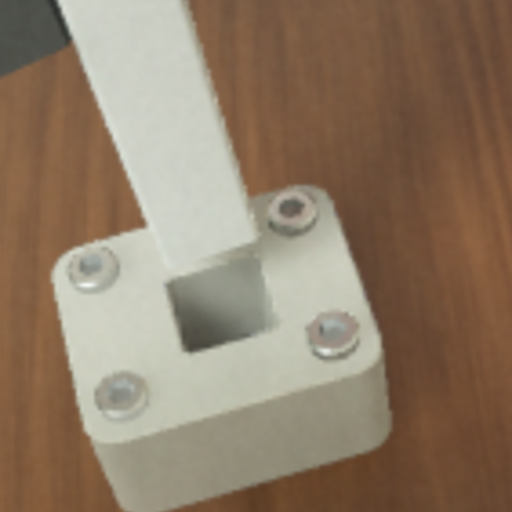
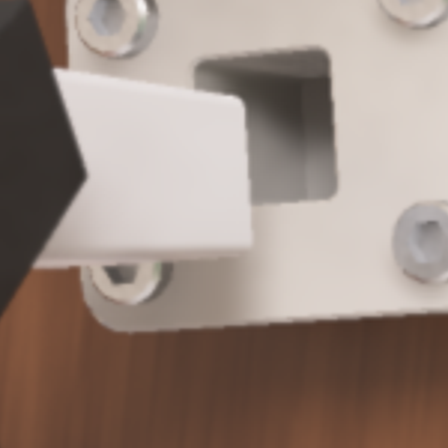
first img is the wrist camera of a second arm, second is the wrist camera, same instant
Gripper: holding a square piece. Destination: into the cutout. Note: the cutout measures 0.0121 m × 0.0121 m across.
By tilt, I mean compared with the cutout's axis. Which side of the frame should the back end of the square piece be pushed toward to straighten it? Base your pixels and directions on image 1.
Right
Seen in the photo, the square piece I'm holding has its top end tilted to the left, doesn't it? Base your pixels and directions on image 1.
Yes
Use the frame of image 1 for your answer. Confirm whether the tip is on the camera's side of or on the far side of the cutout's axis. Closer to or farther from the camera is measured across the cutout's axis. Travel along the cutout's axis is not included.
far side
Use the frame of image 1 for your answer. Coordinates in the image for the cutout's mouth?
(221, 302)
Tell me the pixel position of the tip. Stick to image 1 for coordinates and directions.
(203, 220)
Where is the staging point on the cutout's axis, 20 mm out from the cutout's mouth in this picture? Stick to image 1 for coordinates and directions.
(195, 199)
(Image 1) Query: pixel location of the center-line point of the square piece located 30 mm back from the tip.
(142, 48)
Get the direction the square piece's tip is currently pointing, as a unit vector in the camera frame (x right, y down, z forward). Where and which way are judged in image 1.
[0.05, 0.46, 0.89]
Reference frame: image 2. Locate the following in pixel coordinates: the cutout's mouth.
(262, 129)
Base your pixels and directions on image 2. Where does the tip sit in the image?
(176, 181)
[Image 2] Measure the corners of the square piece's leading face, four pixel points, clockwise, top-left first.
(104, 114), (241, 102), (249, 249), (112, 259)
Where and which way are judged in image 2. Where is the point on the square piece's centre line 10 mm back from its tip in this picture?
(95, 176)
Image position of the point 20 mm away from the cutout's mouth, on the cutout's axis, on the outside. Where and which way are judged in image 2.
(97, 113)
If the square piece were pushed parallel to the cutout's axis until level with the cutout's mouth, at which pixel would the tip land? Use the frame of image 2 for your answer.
(259, 184)
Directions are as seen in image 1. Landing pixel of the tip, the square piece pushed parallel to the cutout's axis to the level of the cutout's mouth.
(217, 274)
